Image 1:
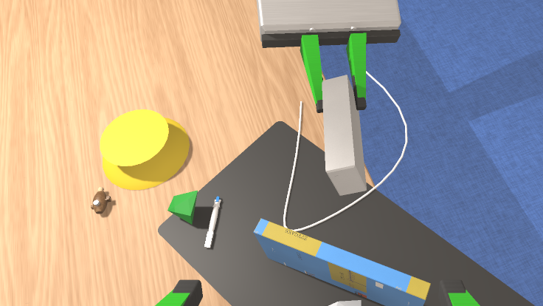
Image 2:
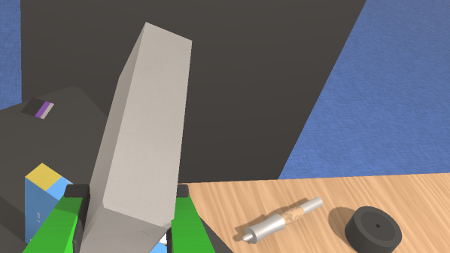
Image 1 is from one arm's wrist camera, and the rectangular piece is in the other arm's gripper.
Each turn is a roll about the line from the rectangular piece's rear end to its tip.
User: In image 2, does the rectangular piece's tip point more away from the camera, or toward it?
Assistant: away
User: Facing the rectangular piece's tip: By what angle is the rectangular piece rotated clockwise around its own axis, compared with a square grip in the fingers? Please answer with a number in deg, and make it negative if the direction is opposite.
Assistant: -21.9
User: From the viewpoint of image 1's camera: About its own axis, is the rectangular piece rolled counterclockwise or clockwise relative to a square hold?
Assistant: counterclockwise
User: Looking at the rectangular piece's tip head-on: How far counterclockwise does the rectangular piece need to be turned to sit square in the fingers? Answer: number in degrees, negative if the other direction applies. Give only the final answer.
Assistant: -21.9
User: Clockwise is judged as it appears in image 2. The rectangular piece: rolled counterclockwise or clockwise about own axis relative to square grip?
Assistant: clockwise
